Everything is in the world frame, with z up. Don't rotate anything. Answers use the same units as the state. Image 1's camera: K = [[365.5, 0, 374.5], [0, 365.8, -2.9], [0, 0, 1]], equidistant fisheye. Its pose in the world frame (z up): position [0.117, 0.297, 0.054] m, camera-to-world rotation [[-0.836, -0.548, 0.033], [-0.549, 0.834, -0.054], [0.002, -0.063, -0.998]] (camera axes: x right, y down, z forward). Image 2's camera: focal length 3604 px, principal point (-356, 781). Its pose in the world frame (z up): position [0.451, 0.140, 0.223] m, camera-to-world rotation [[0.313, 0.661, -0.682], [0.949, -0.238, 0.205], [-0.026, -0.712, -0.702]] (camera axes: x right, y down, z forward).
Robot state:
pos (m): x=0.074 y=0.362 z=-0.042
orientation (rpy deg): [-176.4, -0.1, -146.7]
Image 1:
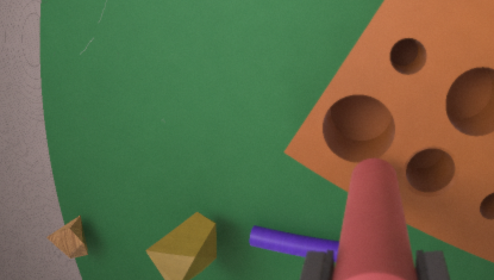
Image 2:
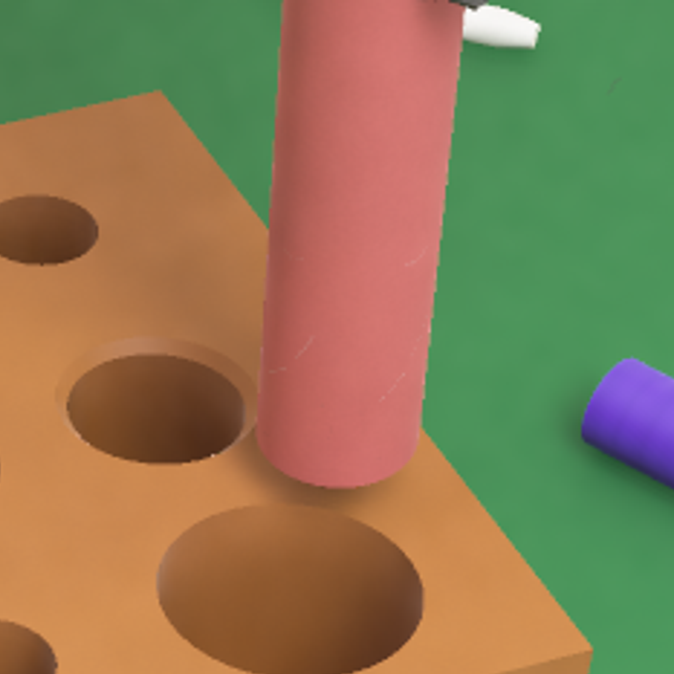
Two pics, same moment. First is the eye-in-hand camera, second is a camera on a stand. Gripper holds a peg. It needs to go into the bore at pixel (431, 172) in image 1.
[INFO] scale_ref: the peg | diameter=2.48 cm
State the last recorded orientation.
[-176.4, -0.1, -146.7]
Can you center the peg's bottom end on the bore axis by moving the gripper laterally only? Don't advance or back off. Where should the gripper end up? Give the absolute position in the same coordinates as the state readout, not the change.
x=0.047 y=0.345 z=-0.042
